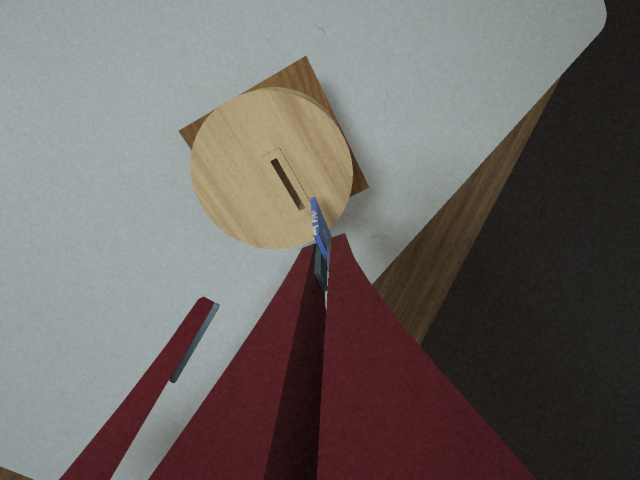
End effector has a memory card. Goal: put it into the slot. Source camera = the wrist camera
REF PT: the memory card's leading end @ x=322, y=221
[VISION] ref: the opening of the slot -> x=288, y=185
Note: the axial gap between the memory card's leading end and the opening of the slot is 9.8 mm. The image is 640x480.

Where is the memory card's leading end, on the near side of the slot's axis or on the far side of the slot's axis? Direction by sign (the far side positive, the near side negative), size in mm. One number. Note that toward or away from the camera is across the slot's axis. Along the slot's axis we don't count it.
12.3
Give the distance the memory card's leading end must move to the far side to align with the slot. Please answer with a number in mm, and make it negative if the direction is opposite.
-12.3
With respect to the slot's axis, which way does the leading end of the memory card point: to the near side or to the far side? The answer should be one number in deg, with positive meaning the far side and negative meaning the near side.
-3
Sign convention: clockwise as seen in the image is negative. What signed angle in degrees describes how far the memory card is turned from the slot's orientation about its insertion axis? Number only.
-7
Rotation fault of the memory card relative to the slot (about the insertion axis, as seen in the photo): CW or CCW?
CW
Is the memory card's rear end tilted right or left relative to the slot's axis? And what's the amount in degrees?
2° right
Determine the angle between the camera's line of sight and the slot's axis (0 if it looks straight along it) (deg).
17
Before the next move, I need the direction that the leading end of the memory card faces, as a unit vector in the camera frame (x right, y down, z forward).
[-0.06, -0.48, 0.87]
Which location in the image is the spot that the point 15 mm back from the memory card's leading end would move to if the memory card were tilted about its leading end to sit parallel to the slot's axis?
x=324, y=236
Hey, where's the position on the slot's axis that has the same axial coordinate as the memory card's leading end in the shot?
x=287, y=192
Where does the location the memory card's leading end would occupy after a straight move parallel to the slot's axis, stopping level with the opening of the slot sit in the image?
x=322, y=213
